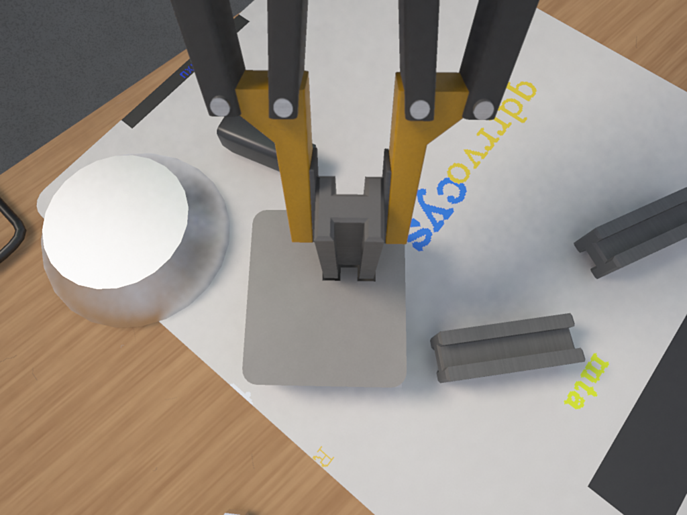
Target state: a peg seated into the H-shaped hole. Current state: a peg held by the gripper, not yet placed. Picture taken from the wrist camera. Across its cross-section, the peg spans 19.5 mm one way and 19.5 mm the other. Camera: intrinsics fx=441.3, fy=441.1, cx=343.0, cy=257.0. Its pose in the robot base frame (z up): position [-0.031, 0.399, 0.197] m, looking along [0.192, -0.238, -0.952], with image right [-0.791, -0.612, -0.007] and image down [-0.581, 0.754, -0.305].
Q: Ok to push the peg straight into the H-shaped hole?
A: Yes. It's lined up and straight, so guide it straight in.
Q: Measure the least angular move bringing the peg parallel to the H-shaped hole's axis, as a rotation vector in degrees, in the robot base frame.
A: [0, 0, 0]
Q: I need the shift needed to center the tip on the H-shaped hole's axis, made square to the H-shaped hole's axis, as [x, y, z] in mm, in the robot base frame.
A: [-0.1, -0.1, 0.0]
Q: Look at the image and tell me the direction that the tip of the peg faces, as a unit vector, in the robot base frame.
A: [0.04, -0.06, -1.00]
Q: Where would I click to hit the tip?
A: (349, 255)
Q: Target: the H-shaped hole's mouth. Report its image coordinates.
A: (349, 255)
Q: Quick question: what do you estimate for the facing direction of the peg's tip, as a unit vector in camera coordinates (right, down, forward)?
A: [0.01, 0.24, 0.97]
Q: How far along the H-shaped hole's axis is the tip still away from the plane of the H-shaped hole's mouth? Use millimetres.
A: Can't tell exactly from nearly end-on: probably 0 to 16 mm. A side view would settle it.
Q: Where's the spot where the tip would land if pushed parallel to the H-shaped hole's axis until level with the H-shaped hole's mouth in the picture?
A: (349, 255)
